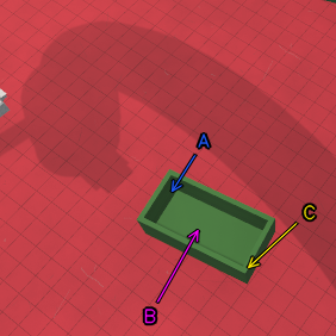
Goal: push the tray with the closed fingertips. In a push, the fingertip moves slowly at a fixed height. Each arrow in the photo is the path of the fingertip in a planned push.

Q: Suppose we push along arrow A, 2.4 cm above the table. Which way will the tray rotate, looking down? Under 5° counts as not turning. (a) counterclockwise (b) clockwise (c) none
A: a

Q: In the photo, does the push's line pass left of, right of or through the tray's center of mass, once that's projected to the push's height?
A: Left of it

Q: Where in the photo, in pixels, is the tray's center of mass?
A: [208, 227]
